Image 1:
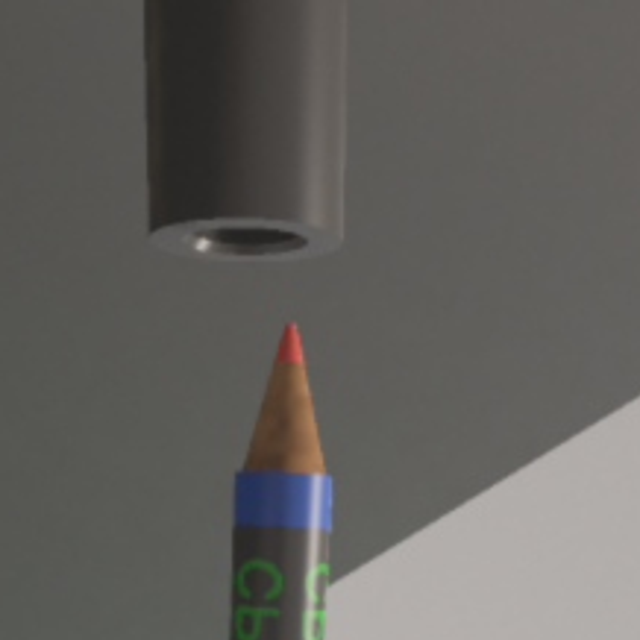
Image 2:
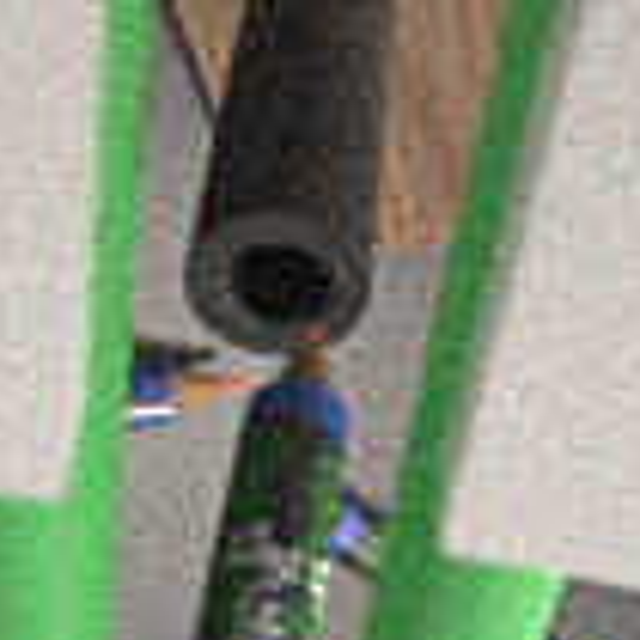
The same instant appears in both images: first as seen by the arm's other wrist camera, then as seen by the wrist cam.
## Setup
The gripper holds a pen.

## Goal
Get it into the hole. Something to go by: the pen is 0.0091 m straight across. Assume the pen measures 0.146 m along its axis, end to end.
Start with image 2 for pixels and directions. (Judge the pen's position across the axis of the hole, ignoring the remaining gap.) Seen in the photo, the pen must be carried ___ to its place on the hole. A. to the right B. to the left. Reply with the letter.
B
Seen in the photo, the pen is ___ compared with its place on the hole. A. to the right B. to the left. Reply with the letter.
A
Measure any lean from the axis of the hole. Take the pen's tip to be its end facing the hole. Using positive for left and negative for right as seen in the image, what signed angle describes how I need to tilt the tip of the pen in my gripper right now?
2°
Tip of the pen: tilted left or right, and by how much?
Right by 2°
